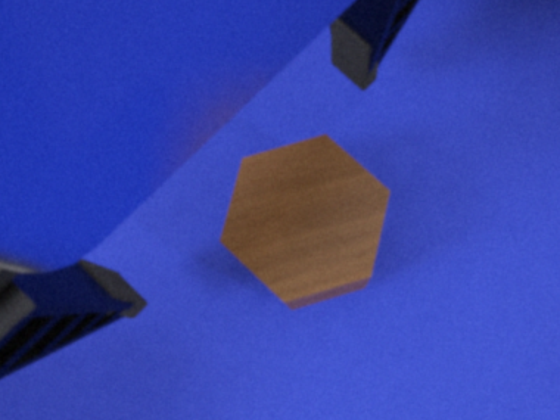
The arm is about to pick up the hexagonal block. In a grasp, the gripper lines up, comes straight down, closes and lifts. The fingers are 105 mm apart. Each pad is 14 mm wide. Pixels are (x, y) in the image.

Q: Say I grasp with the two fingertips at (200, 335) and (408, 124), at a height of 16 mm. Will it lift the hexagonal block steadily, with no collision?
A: Yes.
